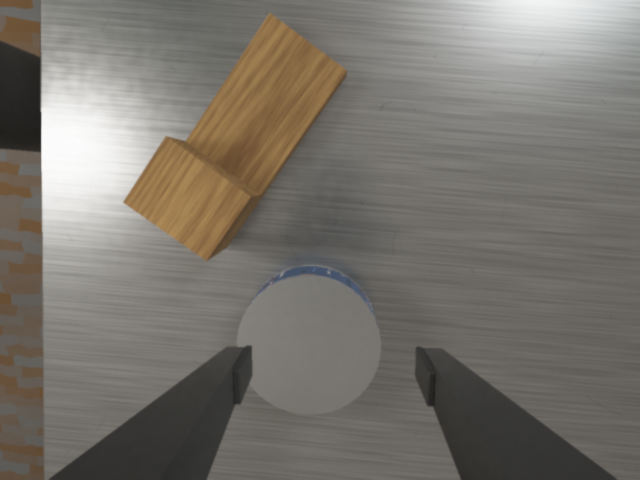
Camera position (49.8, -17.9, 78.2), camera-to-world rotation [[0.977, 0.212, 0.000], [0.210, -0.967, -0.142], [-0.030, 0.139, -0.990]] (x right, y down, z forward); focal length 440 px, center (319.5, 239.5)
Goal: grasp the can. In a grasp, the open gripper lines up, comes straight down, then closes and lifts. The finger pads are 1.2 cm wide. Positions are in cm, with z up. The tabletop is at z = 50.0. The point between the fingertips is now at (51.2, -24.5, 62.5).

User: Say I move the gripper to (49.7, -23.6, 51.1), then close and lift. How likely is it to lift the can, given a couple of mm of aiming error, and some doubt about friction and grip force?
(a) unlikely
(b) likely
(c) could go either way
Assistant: a

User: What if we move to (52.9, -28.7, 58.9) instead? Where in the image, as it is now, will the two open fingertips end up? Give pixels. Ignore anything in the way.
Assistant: (283, 419) and (413, 421)

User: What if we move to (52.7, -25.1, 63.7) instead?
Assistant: (282, 398) and (457, 400)

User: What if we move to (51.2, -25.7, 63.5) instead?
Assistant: (240, 403) and (412, 405)

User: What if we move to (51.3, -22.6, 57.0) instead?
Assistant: (280, 279) and (404, 279)

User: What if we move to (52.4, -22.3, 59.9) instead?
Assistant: (300, 293) and (443, 293)

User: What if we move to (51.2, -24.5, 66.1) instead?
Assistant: (230, 410) and (438, 412)

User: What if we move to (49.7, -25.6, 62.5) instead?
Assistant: (206, 377) and (367, 378)
